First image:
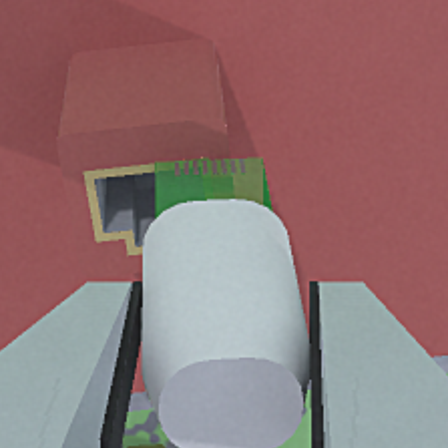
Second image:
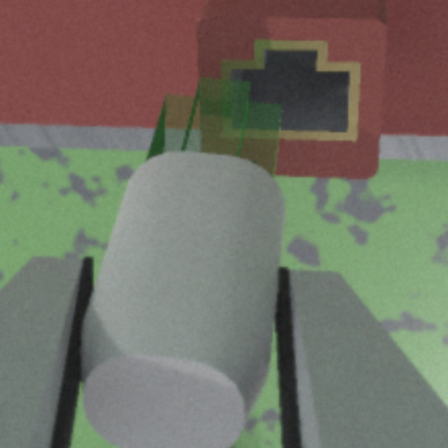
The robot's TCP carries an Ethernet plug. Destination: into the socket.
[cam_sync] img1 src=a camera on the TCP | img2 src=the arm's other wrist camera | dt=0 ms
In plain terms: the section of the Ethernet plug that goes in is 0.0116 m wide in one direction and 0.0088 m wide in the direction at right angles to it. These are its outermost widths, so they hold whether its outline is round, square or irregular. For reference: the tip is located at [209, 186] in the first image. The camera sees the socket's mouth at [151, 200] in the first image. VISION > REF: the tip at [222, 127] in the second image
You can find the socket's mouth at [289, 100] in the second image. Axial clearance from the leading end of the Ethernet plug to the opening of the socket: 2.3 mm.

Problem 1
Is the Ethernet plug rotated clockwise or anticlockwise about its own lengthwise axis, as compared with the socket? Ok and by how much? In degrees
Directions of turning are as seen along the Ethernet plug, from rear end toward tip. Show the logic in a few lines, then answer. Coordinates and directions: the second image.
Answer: Across its tip, its midline runs from [165, 121] to [279, 132]
Matched to the socket, that would run from [165, 125] to [279, 128]
So it's rolled about 4° clockwise
=> 4° clockwise
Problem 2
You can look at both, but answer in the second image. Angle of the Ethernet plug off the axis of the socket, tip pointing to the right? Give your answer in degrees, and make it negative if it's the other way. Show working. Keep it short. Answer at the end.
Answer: Tip at [222, 127]
30 mm back along its center line: [184, 308]
If it were straight, that would be at [184, 308]
The difference has a component of 0.0 px to the left
At about 12.5 px/mm, that's 0.0 / 12.5 = 0.0 mm
Its rear end leans asin(0.0 / 30) = 0° that way
=> 0
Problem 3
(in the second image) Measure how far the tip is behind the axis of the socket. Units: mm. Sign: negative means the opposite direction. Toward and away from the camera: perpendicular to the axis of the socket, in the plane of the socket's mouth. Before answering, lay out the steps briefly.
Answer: The second image: tip at [222, 127], socket at [289, 100]
The first image: tip at [209, 186], socket at [151, 200]
Let g be the gap along the axis, d the offset away from the second image's camera, and s the offset to the right in the second image
s ≈ -6.3 mm
In the second image it looks 3.3 mm out along the axis: 0.46 g + 0.89 d + 0.05 s = 3.3
In the first image it looks -1.5 mm out along the axis: 0.44 g - 0.9 d - 0.01 s = -1.5
Solving: g = 2.3 mm, d = 2.9 mm
=> 2.9
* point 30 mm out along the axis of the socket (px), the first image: [152, 345]
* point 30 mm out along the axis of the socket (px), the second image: [269, 274]
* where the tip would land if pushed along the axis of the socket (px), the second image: [224, 116]
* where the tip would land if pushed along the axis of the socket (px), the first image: [209, 177]
